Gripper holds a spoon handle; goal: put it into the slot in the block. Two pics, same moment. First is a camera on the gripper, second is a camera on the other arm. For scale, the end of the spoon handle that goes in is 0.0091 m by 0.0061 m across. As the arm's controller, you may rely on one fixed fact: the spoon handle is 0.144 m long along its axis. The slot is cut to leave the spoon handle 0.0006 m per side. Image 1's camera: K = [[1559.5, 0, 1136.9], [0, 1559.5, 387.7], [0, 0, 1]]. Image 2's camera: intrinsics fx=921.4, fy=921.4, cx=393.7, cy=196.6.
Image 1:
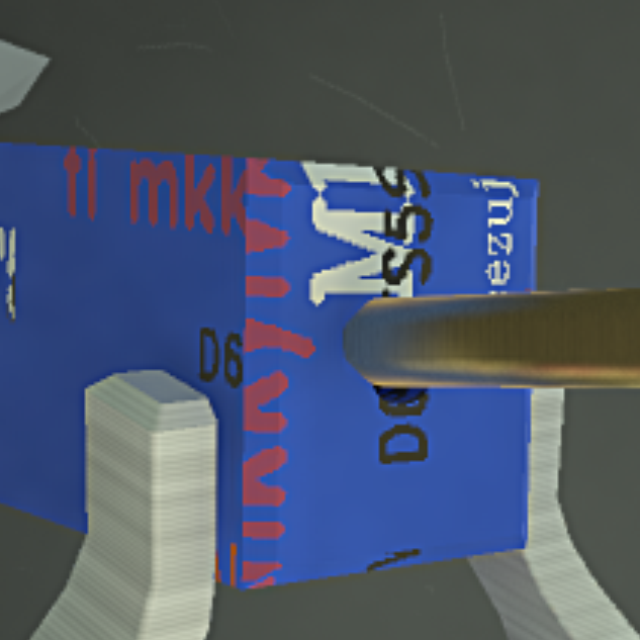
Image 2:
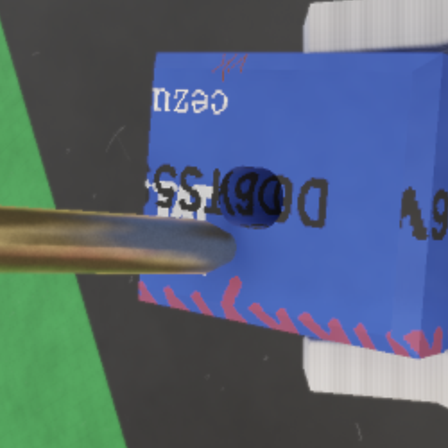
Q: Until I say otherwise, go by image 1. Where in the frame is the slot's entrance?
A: (403, 358)

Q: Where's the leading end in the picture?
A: (360, 342)

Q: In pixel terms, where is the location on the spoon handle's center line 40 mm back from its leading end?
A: (624, 338)

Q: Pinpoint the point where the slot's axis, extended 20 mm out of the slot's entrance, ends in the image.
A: (516, 378)

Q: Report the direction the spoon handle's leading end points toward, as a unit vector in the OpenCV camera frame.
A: [-0.86, -0.01, 0.52]

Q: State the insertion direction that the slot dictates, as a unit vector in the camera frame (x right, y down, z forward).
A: [-0.83, -0.11, 0.55]

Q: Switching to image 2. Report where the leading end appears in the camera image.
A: (220, 247)

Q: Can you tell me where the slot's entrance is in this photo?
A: (250, 197)

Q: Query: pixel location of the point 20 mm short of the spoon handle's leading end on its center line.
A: (69, 241)

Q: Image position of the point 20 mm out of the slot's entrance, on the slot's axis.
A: (116, 194)

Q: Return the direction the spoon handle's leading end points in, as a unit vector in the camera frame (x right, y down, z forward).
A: [0.62, 0.07, 0.78]

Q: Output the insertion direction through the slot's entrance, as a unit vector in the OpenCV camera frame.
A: [0.54, 0.02, 0.84]

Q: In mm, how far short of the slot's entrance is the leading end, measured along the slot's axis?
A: 2 mm

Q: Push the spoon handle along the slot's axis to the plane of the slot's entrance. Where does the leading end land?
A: (233, 246)

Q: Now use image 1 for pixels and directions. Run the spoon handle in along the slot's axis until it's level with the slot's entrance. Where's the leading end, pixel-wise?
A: (348, 340)

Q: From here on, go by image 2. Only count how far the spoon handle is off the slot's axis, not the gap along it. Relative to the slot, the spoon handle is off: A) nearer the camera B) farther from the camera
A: B

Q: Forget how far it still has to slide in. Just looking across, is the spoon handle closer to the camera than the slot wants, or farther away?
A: farther away

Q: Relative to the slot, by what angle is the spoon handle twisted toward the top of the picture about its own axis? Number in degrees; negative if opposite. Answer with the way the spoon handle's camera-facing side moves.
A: -1

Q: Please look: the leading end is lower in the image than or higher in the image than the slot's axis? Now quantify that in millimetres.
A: Lower, 6 mm

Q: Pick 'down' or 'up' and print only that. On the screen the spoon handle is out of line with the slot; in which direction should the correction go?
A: up

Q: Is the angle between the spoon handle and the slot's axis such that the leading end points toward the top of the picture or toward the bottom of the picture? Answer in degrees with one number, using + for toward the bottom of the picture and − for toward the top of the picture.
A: 3

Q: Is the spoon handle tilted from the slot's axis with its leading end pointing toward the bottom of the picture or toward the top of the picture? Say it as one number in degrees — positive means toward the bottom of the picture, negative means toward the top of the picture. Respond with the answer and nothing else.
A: 3

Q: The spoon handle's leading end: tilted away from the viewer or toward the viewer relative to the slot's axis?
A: Toward

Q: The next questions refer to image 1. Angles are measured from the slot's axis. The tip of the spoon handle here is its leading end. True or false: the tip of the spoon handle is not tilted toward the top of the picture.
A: True

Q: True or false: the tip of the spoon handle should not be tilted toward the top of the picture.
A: False

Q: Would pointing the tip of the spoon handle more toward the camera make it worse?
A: Yes
